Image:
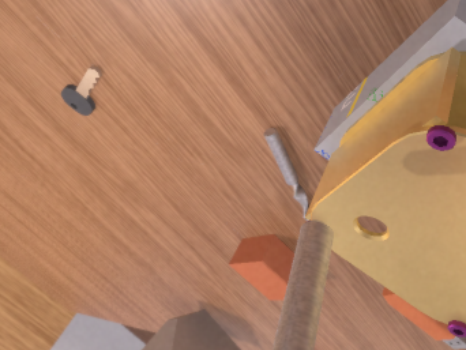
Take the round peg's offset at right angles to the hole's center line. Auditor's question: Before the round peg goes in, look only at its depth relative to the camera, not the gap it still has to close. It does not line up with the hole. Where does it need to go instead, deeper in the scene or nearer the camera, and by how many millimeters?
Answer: Deeper in the scene, 18 mm
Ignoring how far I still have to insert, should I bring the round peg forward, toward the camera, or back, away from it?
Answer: I should bring it back.
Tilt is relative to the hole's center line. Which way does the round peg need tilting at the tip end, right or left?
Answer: Right
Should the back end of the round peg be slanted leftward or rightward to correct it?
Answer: It should be slanted leftward.
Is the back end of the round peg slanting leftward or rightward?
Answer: It slants rightward.
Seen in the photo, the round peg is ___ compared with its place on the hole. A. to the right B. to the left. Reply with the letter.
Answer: B
